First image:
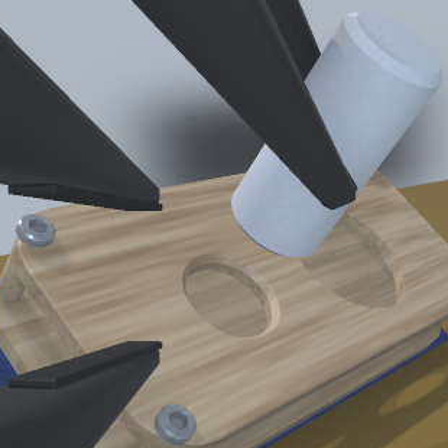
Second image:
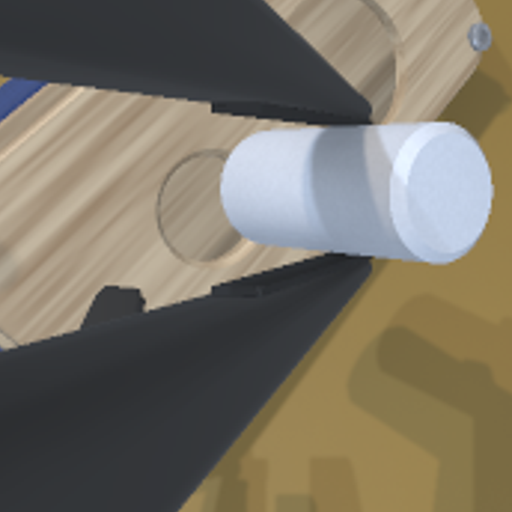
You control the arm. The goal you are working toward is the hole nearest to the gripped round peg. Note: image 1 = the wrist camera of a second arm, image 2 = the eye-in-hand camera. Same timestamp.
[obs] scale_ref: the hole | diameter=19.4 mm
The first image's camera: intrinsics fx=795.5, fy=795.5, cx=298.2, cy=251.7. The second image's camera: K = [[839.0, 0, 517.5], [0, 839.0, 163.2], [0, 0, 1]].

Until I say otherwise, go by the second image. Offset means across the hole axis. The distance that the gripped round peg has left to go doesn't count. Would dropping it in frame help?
Yes
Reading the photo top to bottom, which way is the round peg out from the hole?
Toward the top
